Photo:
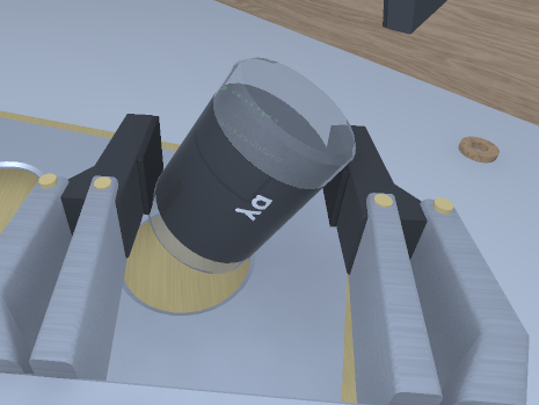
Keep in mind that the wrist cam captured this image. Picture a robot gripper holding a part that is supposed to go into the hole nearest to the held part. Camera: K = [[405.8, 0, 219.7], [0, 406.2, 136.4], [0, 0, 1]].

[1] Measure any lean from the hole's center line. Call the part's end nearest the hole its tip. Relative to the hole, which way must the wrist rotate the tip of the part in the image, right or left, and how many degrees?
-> Right, 28 degrees
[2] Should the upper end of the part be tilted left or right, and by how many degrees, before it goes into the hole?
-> Left, 28 degrees
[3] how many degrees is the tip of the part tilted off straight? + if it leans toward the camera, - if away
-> -7°
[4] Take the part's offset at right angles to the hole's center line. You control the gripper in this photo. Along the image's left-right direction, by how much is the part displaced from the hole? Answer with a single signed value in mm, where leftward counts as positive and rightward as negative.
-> -5.6 mm
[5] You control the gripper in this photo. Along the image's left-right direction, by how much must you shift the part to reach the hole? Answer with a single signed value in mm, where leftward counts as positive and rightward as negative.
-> +5.6 mm
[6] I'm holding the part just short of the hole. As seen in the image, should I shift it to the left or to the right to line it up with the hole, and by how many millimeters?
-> To the left, 5.6 mm
